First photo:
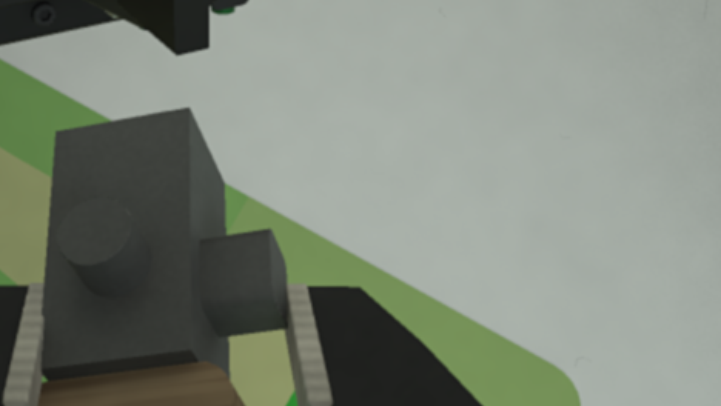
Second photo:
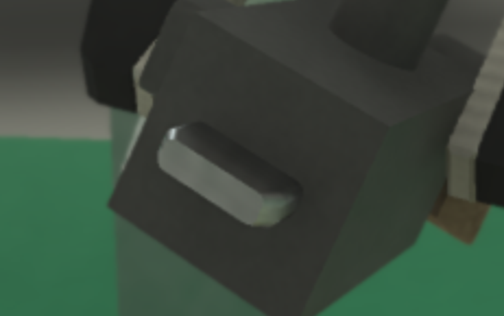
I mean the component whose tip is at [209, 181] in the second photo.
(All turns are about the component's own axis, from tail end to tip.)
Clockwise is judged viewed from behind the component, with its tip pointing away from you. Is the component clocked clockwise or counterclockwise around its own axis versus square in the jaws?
Counterclockwise
